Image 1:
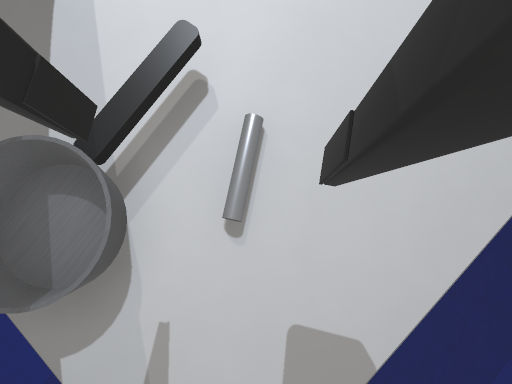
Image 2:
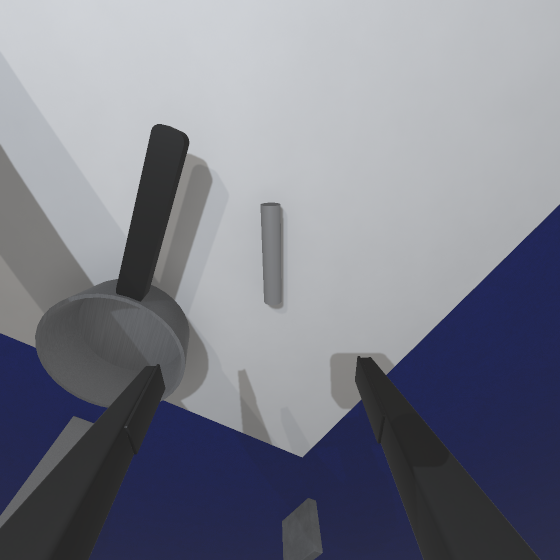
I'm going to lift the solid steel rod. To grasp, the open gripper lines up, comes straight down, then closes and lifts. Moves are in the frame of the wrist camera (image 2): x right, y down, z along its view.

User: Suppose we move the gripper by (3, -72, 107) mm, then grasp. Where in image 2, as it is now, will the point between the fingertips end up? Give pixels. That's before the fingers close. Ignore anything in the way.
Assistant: (271, 257)

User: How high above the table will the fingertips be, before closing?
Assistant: 6 mm

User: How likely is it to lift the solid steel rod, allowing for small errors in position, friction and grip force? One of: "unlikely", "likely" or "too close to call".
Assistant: likely

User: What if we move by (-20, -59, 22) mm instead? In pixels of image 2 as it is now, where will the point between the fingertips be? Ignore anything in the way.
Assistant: (230, 268)

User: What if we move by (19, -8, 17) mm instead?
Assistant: (292, 349)

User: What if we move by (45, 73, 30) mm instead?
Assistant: (330, 468)

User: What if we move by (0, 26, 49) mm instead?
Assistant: (264, 386)

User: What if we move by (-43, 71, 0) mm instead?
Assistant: (183, 499)

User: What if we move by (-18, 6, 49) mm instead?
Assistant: (240, 359)

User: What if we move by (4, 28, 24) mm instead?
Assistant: (268, 404)

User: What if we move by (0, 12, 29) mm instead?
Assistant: (262, 376)
